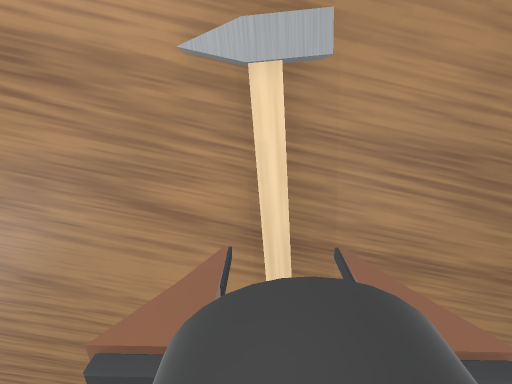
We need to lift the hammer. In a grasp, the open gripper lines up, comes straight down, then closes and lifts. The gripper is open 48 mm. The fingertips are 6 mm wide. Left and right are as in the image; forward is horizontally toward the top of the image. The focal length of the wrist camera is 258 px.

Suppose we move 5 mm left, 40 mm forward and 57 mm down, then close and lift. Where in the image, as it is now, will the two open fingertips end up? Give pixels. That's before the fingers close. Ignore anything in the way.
[231, 145] and [308, 145]

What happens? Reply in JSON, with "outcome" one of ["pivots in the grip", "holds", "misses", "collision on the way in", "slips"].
{"outcome": "misses"}

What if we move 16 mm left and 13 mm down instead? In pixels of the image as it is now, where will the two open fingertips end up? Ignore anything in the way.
[204, 237] and [297, 238]

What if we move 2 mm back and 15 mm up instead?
[228, 275] and [343, 276]

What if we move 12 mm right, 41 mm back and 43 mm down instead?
[258, 268] and [328, 269]
